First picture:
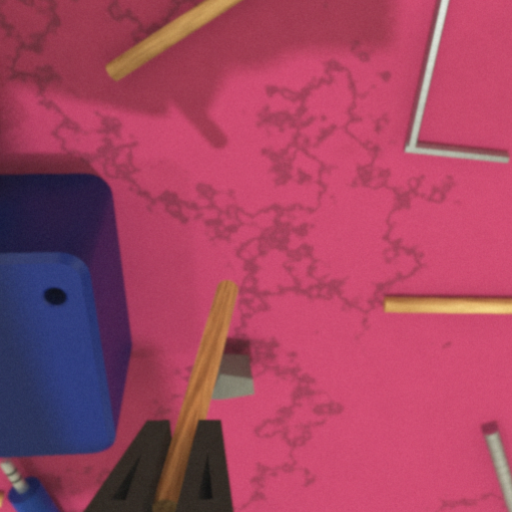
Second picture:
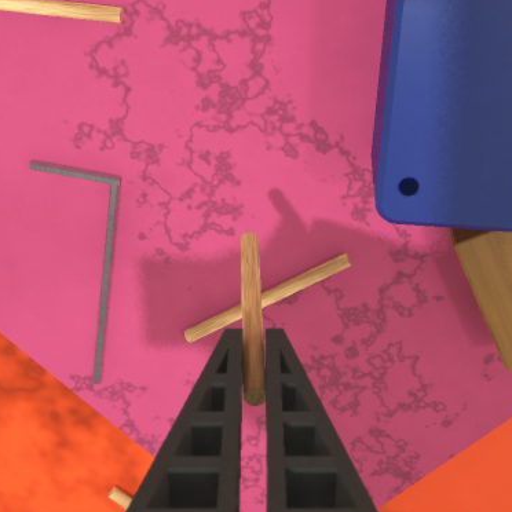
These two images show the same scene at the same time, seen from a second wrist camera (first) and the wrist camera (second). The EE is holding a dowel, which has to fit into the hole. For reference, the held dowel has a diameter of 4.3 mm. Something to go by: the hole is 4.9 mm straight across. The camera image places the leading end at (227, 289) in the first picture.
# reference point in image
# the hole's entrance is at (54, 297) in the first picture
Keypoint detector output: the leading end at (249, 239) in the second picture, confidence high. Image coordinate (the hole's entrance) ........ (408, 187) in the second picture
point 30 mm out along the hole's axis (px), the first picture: (24, 391)
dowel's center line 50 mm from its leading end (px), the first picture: (180, 461)
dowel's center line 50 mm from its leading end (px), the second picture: (253, 364)
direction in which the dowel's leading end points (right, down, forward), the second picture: [-0.03, -0.51, 0.86]
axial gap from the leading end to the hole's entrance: 14.0 mm
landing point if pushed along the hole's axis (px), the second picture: (254, 217)
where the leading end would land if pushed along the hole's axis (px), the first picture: (228, 251)

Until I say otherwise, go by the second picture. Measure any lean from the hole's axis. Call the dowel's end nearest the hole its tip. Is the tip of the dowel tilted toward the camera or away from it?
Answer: toward

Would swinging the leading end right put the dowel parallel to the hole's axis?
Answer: yes

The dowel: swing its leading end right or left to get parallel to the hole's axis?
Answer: right

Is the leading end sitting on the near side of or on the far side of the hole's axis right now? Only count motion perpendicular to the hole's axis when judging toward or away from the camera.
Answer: far side

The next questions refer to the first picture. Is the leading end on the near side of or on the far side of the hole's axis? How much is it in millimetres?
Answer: near side, 20.1 mm

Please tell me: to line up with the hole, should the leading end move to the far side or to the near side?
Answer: far side

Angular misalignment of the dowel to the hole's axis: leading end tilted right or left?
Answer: right
